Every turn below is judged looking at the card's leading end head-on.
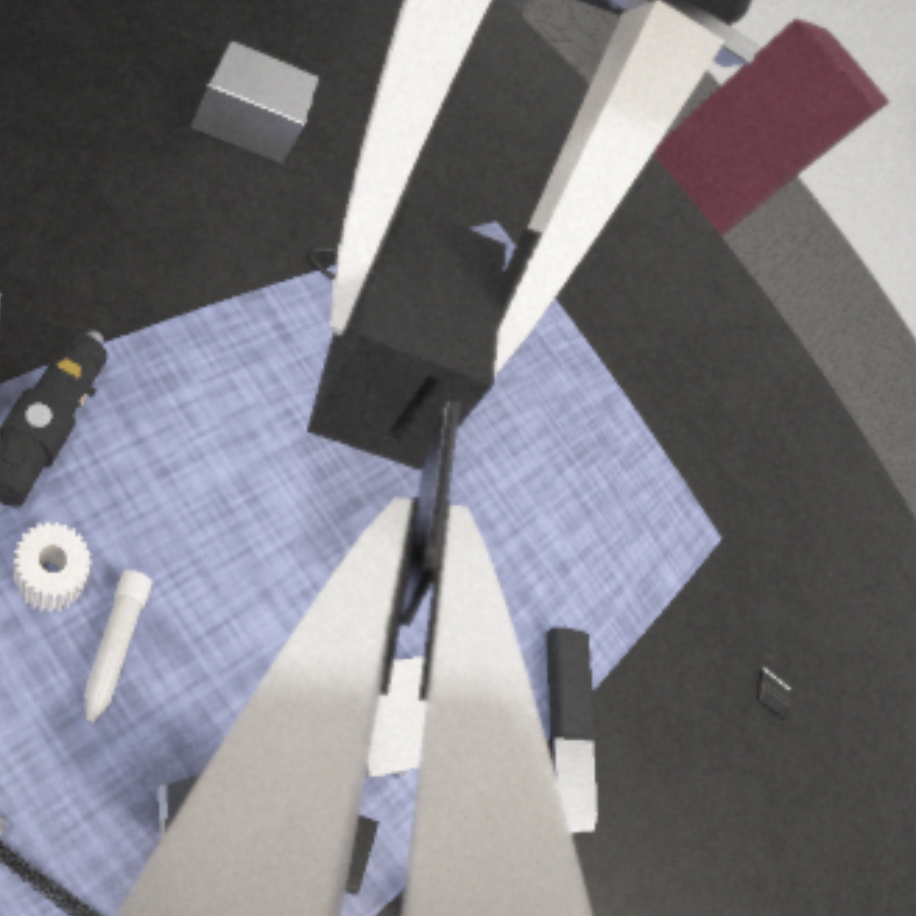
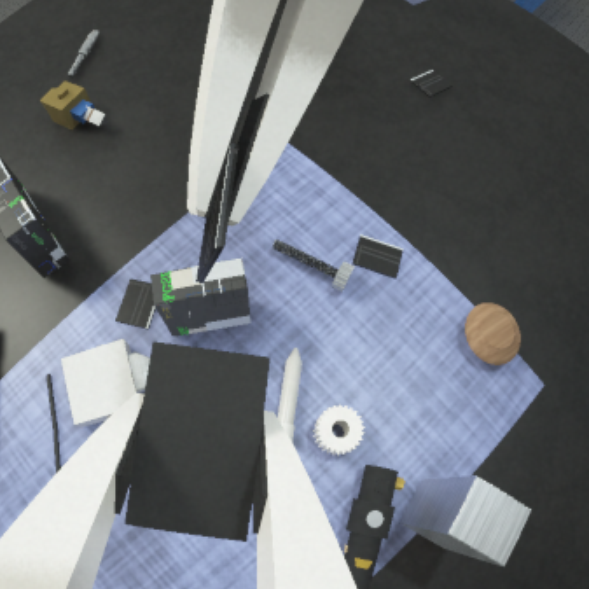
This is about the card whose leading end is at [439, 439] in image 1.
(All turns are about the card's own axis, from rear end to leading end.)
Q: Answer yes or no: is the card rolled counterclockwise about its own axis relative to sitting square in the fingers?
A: Yes
